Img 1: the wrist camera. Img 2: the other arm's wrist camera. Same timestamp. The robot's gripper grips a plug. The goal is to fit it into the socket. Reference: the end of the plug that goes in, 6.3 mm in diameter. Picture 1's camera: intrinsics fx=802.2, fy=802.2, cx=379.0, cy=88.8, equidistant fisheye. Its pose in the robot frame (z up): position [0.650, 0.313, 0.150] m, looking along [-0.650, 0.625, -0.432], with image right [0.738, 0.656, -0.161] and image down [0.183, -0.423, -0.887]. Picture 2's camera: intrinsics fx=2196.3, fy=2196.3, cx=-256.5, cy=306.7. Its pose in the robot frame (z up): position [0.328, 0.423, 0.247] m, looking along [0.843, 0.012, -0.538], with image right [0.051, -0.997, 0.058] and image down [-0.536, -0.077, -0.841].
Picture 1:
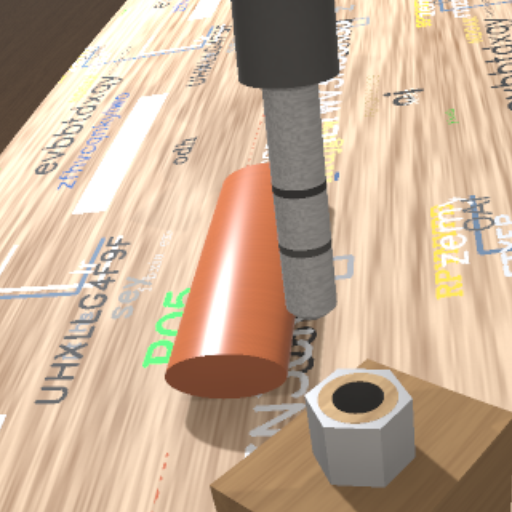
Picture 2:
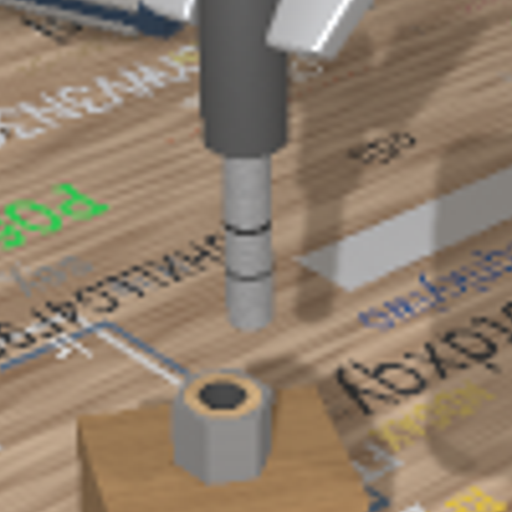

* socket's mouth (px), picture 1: (358, 397)
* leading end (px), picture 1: (312, 310)
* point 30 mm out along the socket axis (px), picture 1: (339, 196)
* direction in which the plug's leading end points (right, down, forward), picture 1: [0.06, 0.96, 0.26]
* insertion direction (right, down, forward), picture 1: [0.06, 0.95, 0.30]
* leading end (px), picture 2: (250, 321)
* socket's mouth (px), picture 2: (222, 395)
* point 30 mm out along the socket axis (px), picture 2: (222, 217)
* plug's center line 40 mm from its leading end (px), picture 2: (244, 69)
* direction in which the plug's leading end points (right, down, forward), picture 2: [0.15, 0.81, 0.56]
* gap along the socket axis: 15 mm
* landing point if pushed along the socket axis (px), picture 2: (249, 407)
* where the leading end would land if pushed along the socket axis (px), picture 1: (323, 400)
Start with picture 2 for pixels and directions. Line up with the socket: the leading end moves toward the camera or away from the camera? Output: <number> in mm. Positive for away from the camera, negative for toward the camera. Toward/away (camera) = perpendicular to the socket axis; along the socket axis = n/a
3
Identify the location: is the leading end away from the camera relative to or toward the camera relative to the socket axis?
toward
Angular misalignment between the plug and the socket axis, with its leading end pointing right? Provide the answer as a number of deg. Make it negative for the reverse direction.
2
